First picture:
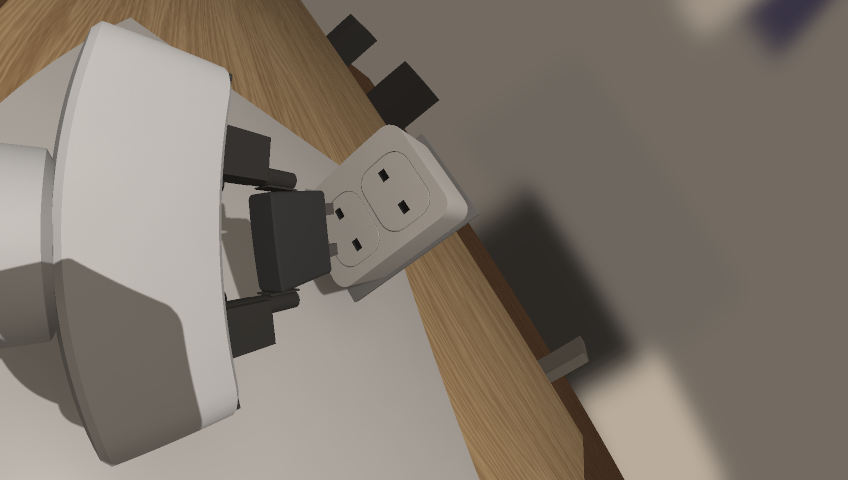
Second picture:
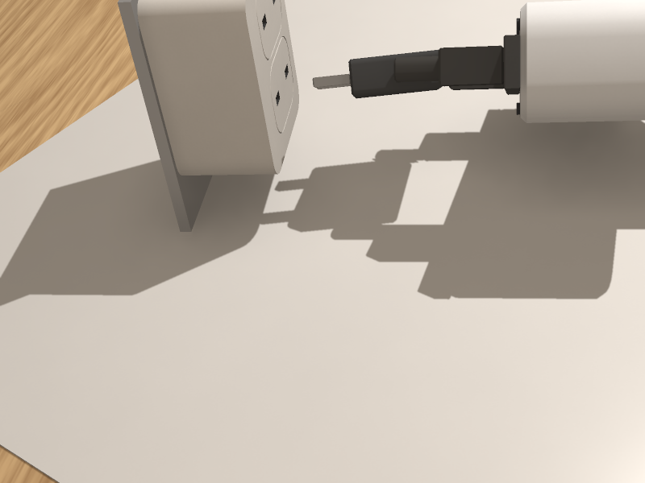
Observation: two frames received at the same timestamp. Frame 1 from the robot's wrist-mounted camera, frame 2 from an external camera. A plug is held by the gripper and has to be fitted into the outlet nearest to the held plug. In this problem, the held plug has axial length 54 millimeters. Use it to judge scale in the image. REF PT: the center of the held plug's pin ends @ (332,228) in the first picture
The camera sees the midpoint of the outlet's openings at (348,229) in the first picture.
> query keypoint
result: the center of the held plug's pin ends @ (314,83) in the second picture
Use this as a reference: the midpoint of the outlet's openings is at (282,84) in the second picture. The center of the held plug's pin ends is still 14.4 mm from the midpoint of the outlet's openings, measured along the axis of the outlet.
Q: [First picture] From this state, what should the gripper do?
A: Swing the plug's back end 7° up in the image and 5° farther from the camera, pivoting on its leading end. Roll it 33° counterclockwise, as seen from its back end. Then slide it straight in.
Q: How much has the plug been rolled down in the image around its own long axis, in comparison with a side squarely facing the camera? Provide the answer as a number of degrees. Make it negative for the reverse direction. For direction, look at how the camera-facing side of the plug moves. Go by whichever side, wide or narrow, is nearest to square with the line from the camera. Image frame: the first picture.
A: 8
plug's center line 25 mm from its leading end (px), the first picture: (305,234)
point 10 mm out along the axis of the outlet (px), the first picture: (337,228)
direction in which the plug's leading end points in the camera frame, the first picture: [0.26, -0.13, 0.96]
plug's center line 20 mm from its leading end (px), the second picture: (361,78)
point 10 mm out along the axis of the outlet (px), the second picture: (304,83)
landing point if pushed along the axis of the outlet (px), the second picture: (282,84)
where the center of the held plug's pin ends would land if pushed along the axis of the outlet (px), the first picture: (347,229)
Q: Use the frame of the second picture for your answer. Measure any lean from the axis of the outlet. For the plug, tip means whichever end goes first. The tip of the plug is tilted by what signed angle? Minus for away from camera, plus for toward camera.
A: +8°
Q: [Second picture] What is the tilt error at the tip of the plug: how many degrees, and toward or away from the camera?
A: 8° toward the camera
